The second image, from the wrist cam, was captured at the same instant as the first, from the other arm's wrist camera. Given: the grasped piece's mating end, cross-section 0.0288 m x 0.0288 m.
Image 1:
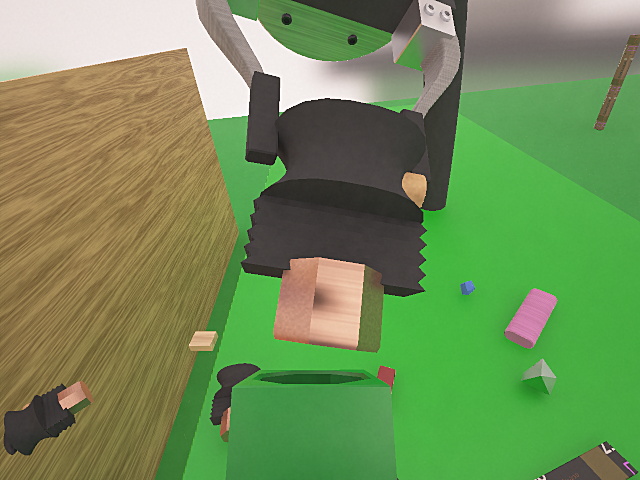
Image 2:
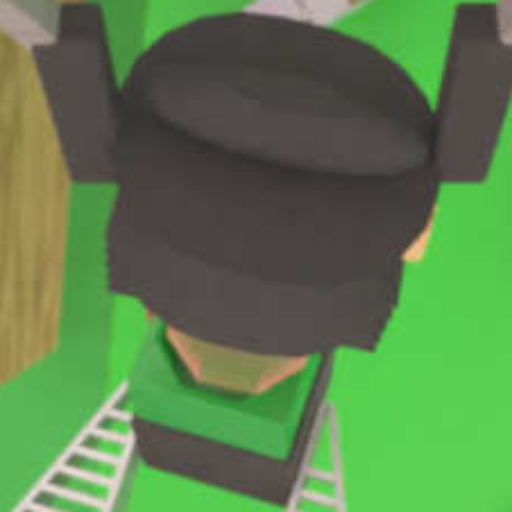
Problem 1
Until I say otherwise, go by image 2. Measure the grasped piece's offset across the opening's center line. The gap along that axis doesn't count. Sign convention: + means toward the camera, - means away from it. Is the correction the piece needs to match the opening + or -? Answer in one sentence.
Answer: The correction is -.
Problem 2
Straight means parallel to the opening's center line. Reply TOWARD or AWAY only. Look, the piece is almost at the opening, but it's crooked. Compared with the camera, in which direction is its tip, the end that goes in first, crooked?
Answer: AWAY
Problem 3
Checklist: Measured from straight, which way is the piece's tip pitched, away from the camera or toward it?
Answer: The tip is pitched 3° away from the camera.
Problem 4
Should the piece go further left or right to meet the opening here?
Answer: left
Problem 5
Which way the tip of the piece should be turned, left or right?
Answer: It should be turned to the right.
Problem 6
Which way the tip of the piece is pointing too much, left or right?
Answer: It points too much to the left.
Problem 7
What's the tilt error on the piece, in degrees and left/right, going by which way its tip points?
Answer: 7° left
